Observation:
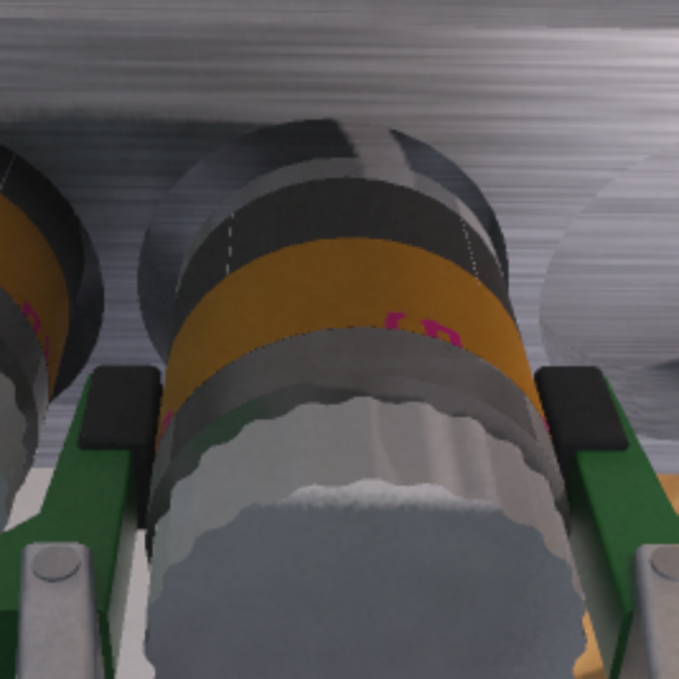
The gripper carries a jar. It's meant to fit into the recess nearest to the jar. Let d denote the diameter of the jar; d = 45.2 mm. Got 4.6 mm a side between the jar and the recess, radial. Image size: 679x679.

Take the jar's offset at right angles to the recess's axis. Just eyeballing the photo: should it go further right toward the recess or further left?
It should go further left.

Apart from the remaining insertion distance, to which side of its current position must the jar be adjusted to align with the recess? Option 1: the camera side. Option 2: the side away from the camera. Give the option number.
2

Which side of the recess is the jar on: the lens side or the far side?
the lens side

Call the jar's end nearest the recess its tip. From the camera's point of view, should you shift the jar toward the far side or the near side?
The far side
